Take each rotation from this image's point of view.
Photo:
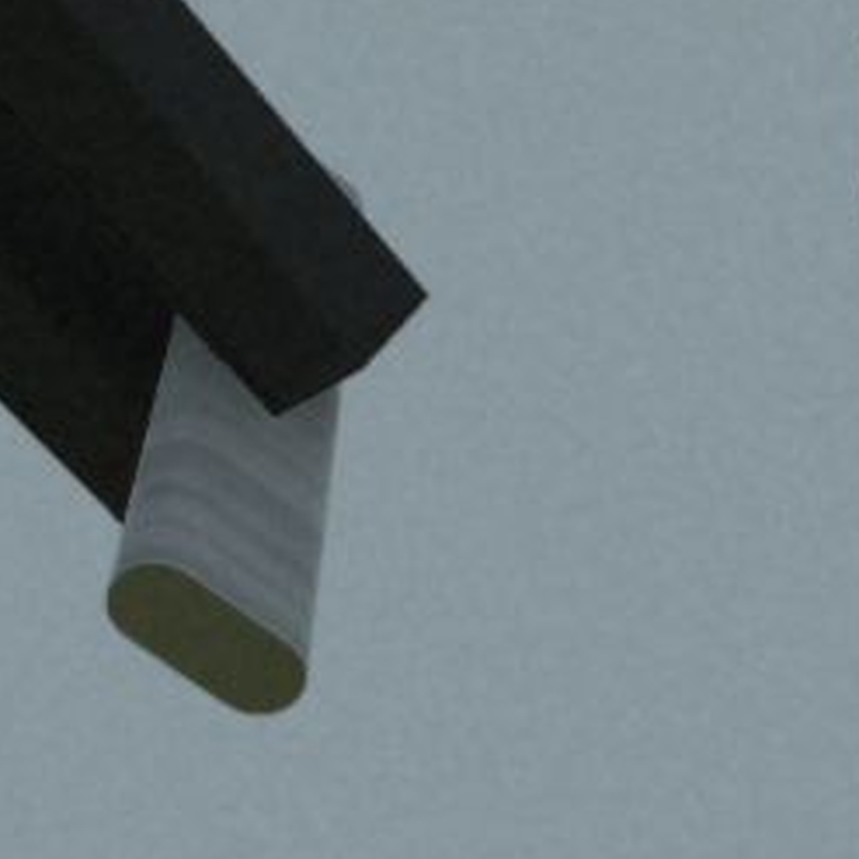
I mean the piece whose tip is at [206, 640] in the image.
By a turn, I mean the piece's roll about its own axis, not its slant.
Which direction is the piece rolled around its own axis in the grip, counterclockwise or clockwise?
clockwise
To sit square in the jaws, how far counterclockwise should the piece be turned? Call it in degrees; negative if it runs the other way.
4
